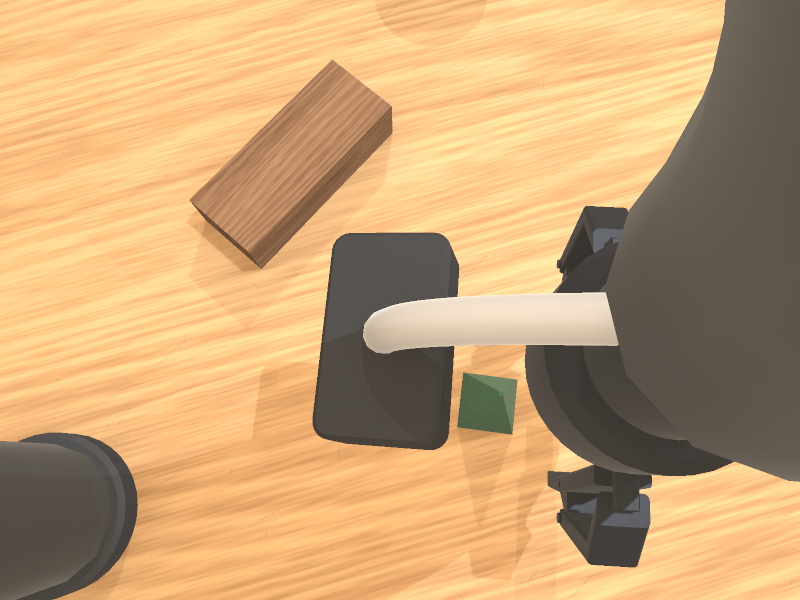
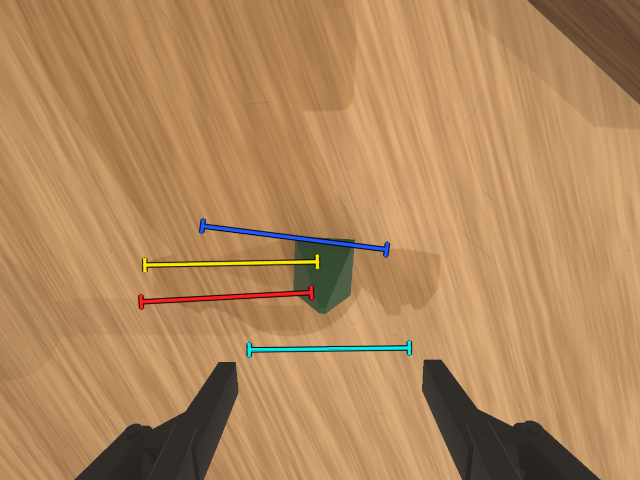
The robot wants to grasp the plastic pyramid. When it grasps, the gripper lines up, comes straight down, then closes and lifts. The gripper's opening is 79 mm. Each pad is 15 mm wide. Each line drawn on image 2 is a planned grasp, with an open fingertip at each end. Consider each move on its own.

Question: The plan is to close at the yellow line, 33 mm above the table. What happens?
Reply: A finger hits the plastic pyramid on the way in.

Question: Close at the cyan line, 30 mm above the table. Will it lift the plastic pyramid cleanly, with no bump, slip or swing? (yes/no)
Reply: no
